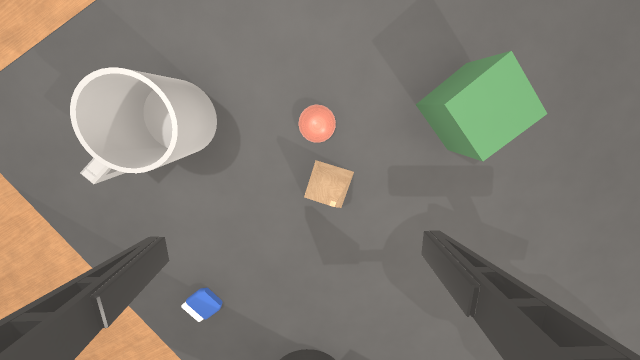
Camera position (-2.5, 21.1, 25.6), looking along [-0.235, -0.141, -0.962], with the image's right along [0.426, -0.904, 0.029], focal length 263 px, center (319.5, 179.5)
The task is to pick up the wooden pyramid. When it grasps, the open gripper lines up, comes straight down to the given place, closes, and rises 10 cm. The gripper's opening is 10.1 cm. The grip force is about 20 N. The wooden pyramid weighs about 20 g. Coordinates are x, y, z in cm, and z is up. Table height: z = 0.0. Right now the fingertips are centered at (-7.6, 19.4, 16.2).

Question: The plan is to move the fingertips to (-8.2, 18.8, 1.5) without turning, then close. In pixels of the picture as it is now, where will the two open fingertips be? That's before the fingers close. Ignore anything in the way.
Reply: (255, 173) and (362, 172)

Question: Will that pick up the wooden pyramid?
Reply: No
